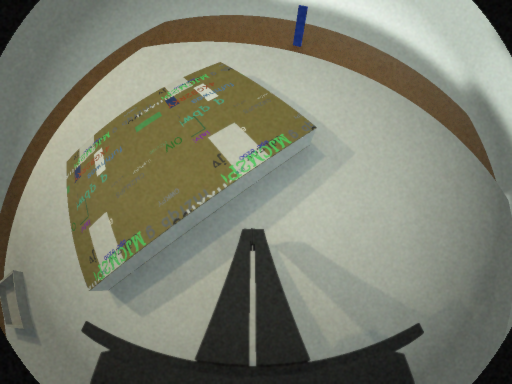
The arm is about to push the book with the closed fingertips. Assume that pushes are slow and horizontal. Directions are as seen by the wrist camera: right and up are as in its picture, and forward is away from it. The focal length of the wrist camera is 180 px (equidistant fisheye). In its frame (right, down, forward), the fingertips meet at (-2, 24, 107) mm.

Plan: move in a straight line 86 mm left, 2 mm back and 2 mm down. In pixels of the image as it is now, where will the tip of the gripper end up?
(131, 228)

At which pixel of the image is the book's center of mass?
(160, 147)

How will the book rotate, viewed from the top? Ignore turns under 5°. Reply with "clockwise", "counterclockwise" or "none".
clockwise
